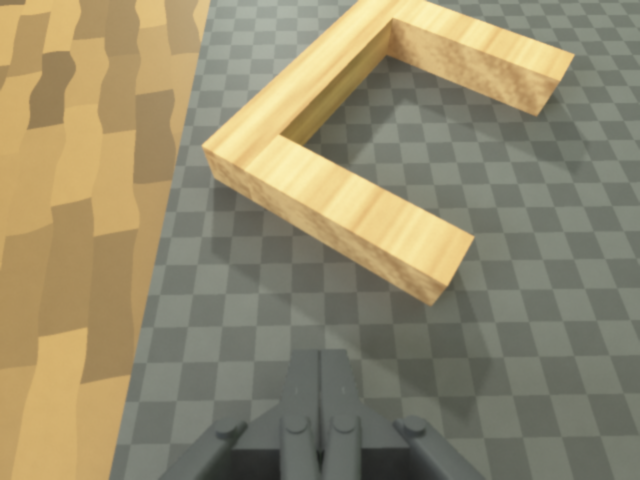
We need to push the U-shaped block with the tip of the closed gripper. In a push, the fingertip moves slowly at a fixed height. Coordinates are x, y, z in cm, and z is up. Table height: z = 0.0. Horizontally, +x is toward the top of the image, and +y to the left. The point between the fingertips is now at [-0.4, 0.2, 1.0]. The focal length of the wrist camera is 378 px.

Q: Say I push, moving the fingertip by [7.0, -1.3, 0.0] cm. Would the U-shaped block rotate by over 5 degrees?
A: No

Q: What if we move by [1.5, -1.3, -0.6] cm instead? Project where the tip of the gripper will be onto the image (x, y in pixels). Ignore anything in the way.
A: [358, 336]

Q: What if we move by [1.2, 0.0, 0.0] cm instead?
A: [319, 342]

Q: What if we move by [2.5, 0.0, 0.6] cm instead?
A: [319, 296]

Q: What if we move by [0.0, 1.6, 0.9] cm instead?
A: [265, 376]

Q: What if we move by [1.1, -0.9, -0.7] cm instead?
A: [345, 349]
